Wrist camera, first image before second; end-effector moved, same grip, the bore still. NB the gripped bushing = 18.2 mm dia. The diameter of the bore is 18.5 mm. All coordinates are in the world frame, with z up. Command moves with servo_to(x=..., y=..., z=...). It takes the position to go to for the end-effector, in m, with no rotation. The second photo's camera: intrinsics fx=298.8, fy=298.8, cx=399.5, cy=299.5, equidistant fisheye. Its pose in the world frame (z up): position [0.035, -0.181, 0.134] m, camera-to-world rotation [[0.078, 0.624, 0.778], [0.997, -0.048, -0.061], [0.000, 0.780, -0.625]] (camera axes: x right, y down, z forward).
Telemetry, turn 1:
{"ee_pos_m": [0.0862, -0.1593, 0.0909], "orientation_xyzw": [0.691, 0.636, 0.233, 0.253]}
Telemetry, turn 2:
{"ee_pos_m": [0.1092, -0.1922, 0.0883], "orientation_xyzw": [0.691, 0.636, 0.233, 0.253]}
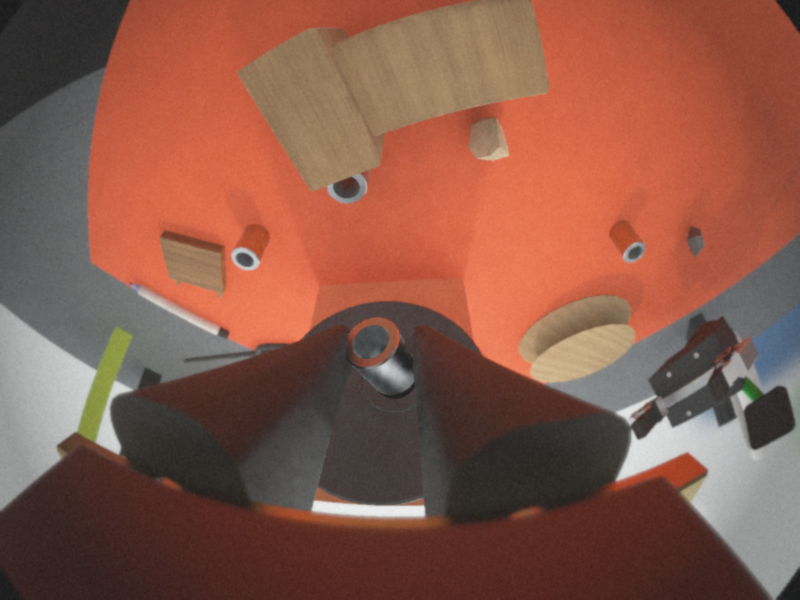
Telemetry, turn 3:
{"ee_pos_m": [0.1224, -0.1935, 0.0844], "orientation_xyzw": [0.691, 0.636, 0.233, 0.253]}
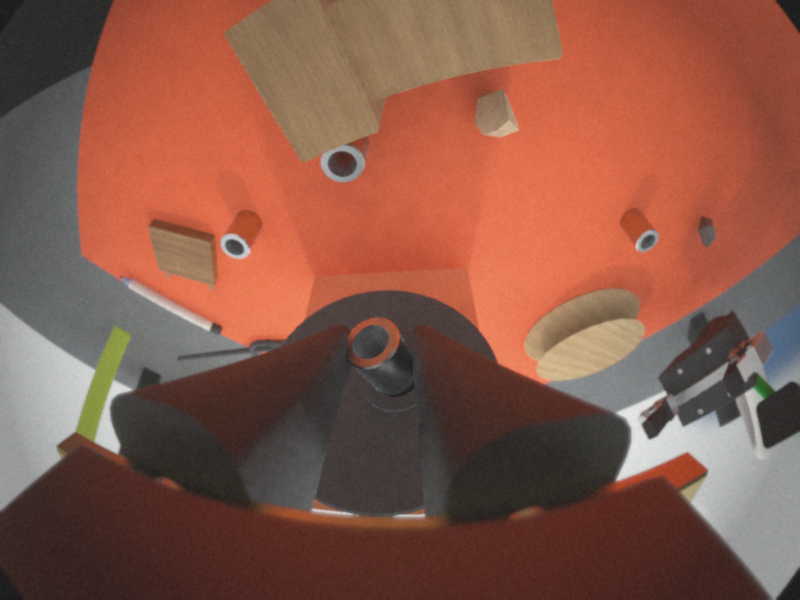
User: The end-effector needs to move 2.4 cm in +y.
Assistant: servo_to(x=0.1224, y=-0.1695, z=0.0844)

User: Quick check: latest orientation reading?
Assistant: [0.691, 0.636, 0.233, 0.253]

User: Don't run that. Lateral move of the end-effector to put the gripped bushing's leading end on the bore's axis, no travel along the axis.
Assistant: servo_to(x=0.1224, y=-0.1936, z=0.0822)
